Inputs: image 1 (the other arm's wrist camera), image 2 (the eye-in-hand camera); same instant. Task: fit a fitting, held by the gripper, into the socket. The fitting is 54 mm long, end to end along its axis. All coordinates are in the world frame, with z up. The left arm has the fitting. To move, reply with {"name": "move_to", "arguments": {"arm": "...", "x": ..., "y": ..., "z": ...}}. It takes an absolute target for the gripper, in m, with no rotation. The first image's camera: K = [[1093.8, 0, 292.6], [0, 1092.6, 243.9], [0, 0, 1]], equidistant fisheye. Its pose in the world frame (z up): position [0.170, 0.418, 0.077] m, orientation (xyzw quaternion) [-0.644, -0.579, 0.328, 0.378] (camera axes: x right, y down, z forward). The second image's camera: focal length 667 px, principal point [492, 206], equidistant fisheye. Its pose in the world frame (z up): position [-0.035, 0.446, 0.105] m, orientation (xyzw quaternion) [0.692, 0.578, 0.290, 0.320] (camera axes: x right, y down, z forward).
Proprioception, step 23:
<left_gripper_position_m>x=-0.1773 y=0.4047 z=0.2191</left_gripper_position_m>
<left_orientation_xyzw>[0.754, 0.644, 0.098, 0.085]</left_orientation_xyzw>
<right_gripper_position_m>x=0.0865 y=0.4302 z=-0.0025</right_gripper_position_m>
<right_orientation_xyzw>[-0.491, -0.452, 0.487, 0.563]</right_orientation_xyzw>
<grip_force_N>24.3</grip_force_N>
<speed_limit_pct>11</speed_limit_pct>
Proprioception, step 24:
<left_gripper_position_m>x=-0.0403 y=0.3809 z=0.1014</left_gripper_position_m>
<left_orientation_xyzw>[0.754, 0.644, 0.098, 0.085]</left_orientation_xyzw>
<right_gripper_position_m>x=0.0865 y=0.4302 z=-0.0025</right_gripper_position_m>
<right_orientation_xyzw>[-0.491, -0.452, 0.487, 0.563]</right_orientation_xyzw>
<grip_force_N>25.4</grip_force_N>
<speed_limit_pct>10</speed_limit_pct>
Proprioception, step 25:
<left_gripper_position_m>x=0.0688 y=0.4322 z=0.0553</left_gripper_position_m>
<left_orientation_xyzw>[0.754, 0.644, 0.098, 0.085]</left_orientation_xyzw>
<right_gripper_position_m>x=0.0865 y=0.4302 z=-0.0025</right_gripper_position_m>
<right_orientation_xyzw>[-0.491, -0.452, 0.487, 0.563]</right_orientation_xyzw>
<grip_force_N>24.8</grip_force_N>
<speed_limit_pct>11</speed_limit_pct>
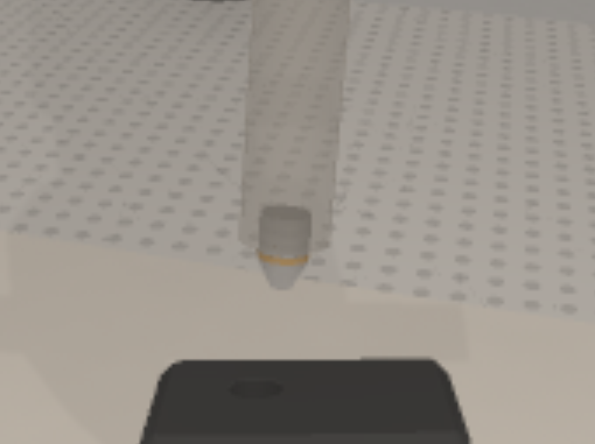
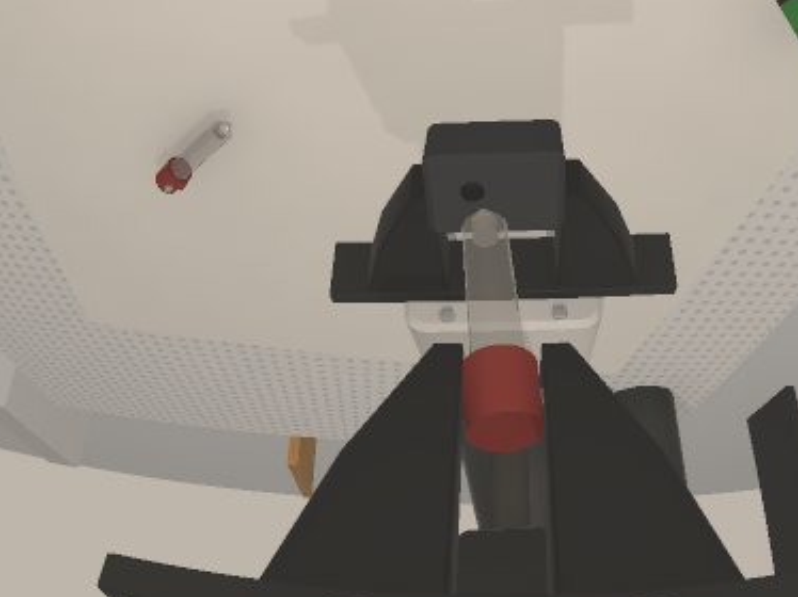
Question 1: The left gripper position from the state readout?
x=0.0688 y=0.4322 z=0.0553
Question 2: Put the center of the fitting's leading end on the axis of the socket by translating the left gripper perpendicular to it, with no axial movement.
{"name": "move_to", "arguments": {"arm": "left", "x": 0.0704, "y": 0.4292, "z": 0.0557}}
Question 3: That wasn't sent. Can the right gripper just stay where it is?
{"name": "move_to", "arguments": {"arm": "right", "x": 0.0865, "y": 0.4302, "z": -0.0025}}
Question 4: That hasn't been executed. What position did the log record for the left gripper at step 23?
x=-0.1773 y=0.4047 z=0.2191
